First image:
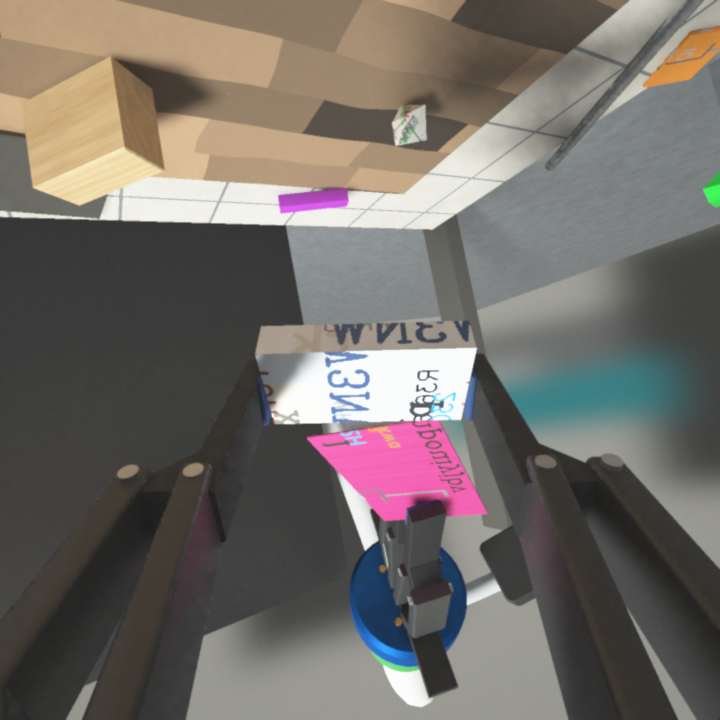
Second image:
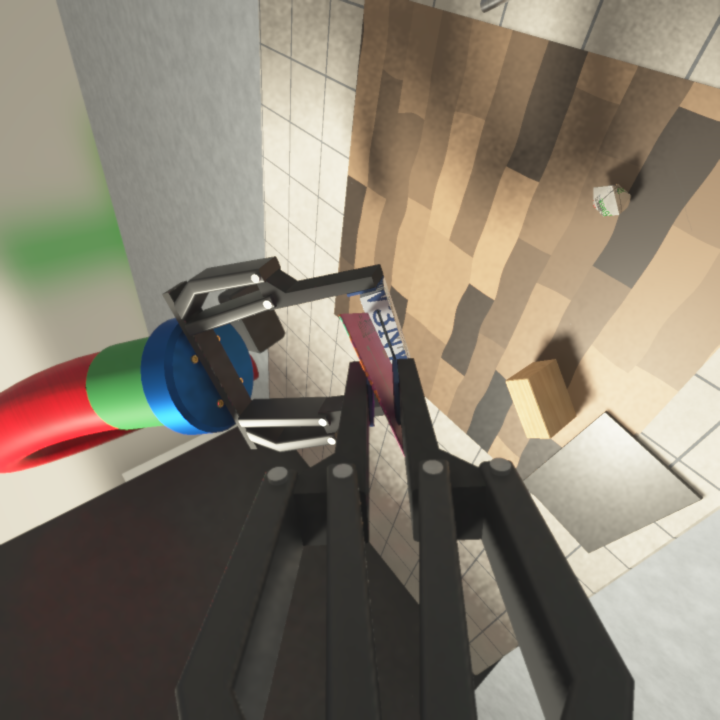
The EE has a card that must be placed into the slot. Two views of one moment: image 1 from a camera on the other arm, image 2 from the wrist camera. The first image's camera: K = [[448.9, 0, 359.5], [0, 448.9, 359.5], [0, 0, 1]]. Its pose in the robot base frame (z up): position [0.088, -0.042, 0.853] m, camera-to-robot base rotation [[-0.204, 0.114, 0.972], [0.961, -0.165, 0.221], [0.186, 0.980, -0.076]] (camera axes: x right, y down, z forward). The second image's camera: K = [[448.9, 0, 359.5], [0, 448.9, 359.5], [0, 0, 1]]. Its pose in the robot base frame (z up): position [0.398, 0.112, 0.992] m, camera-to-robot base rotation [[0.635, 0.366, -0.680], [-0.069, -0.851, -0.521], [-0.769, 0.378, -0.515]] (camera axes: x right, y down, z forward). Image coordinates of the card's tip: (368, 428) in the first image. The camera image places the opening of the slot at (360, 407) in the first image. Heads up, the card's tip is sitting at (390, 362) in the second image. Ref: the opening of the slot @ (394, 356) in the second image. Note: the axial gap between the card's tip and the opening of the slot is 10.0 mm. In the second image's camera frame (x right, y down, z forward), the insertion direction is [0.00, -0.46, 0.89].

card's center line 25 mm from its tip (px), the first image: (391, 459)
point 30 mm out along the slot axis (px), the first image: (362, 452)
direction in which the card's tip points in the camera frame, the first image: [-0.40, -0.63, -0.67]
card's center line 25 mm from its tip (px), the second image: (387, 369)
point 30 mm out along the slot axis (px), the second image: (398, 386)
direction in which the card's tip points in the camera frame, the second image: [0.11, -0.11, 0.99]
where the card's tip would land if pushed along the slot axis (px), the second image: (388, 353)
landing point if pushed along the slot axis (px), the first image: (367, 411)
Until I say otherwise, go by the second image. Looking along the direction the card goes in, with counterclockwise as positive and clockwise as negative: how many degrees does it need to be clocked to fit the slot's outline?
-7°
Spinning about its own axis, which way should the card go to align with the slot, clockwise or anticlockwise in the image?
It should go clockwise.
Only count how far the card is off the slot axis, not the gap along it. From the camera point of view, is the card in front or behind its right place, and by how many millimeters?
In front, 2.3 mm
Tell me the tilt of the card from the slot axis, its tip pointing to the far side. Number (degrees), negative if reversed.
+22
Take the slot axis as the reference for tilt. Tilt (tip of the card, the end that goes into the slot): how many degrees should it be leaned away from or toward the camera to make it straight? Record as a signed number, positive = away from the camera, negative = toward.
-22°
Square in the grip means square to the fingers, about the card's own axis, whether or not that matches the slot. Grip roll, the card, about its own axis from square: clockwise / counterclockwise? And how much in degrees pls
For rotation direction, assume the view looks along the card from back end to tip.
counterclockwise, 22°
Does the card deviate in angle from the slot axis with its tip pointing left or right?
right
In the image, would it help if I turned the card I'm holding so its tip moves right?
No
